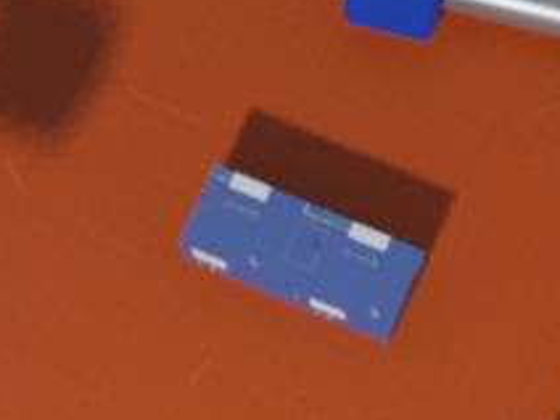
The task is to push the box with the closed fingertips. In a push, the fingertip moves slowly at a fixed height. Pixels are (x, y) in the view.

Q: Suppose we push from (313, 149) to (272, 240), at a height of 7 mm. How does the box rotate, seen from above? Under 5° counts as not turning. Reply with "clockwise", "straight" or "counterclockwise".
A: counterclockwise
